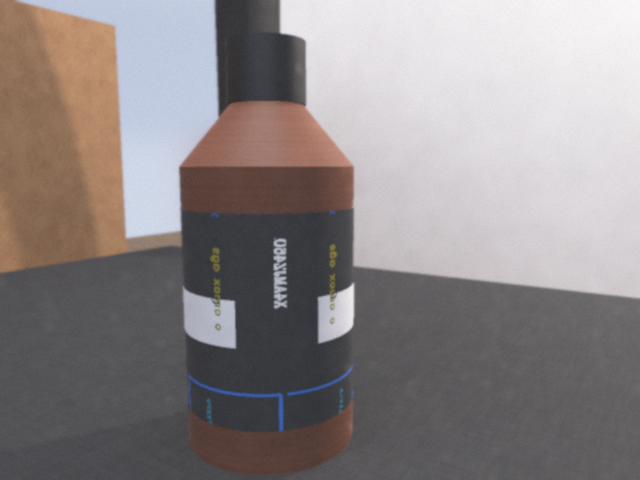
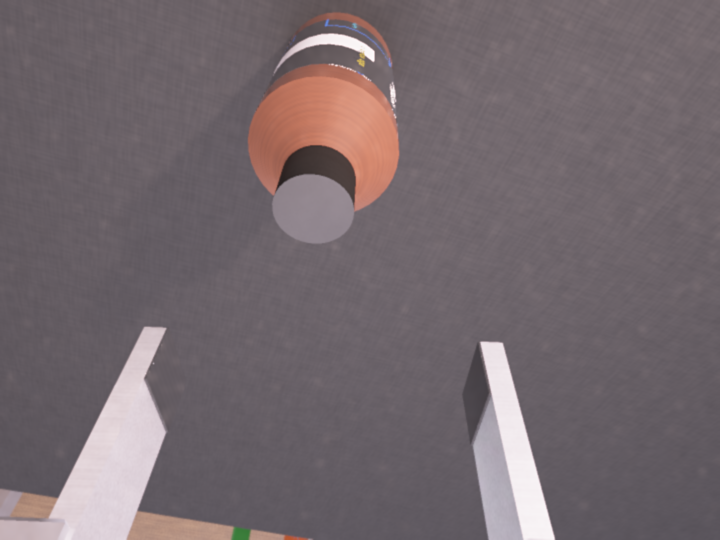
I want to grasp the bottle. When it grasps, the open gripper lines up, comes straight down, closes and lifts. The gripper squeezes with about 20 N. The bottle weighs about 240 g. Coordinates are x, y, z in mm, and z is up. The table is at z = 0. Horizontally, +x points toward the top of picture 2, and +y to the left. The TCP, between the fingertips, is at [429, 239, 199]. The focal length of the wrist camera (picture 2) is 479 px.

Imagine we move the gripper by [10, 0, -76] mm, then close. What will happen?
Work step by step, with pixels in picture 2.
Open fingertips: [234, 179] and [442, 189]
Their height above the table: 123 mm
Way in: clear.
The fingers overlap it by 20 mm from their tips.
Width at the pads: 28 mm
Once gripped, the pads press on it head-on.
Weight: about 240 g
Center of mass: [330, 113], 2 mm horizontally from the middle of where it's gripped
The pads can hold that.
Answer: It's held firmly, and lifts cleanly.
